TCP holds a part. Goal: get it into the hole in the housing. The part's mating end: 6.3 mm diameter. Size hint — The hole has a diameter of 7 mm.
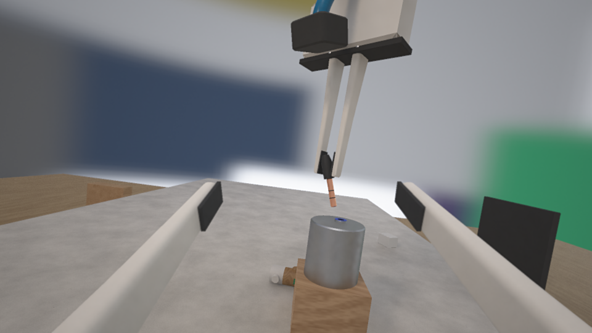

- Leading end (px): (333, 207)
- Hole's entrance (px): (340, 219)
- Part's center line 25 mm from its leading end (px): (330, 183)
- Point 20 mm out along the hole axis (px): (343, 200)
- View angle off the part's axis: 88°
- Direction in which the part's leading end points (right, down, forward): [0.15, 0.98, -0.11]
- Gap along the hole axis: 12 mm
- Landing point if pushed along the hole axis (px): (332, 218)

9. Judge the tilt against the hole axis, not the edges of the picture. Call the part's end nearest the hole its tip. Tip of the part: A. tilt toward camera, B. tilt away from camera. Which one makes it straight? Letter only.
B

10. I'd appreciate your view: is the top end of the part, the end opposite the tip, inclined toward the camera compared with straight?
No

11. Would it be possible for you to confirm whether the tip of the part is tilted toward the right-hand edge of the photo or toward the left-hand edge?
It is tilted toward the right-hand edge.

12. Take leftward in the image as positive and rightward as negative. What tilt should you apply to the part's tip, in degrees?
17°
